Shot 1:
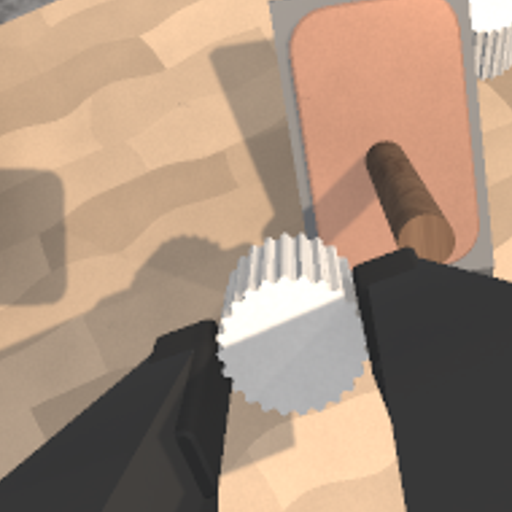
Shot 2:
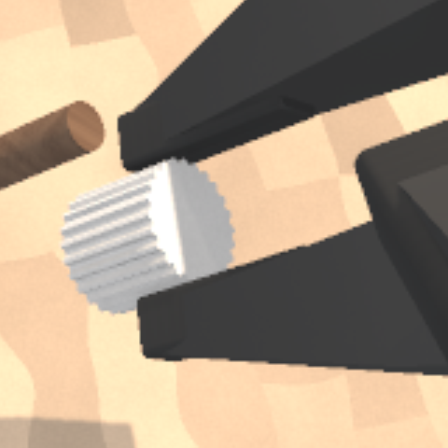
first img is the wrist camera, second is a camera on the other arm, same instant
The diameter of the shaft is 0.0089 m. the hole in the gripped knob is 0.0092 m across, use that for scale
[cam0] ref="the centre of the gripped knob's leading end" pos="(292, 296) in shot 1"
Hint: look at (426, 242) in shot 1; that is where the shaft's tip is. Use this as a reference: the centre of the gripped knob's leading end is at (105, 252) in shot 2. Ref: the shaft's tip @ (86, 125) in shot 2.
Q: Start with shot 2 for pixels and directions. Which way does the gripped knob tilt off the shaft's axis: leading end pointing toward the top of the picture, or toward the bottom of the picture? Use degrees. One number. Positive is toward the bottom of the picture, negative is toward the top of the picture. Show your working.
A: Leading end at (105, 252)
10 mm back along its center line: (150, 236)
If it were straight, that would be at (150, 236)
The difference has a component of 0.0 px toward the bottom of the picture
At about 6.27 px/mm, that's 0.0 / 6.27 = 0.0 mm
Its tail end leans asin(0.0 / 10) = 0° that way
So: 0
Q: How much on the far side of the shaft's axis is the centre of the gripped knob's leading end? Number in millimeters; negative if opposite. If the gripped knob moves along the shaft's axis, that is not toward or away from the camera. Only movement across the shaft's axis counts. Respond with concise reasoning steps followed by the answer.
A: Shot 2: leading end at (105, 252), shaft at (86, 125)
Shot 1: leading end at (292, 296), shaft at (426, 242)
Let g be the gap along the axis, d the offset away from shot 2's camera, and s the offset downward in shot 2
s ≈ 20.8 mm
In shot 2 it looks -5.4 mm out along the axis: 0.77 g + 0.64 d - 0.03 s = -5.4
In shot 1 it looks -1.7 mm out along the axis: 0.34 g + 0.9 d + 0.27 s = -1.7
Solving: g = 0.8 mm, d = -8.4 mm
So: -8.4
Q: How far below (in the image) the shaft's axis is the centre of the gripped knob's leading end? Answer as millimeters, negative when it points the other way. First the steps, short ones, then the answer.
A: Leading end at (105, 252), shaft at (86, 125)
Gap along the axis ≈ 0.9 mm
Pushed straight on, it lands at (101, 254)
Its miss has a component of 124.9 px toward the bottom of the picture
Scale that way ≈ 6.01 px/mm
Offset = 124.9 / 6.01 = 20.8 mm
So: +20.8
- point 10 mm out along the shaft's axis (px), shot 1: (437, 263)
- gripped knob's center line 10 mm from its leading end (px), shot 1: (293, 321)
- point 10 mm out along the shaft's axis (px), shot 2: (129, 107)
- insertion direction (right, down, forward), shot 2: [-0.71, 0.29, 0.64]
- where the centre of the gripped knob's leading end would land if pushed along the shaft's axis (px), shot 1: (292, 294)
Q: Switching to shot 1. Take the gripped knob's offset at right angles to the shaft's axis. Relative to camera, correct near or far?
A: Near
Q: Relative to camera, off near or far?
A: Far
